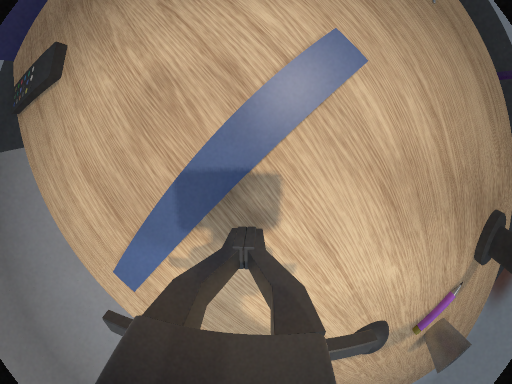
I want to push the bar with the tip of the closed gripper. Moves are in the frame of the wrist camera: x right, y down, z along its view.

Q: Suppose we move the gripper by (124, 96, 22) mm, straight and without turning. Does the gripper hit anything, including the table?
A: No
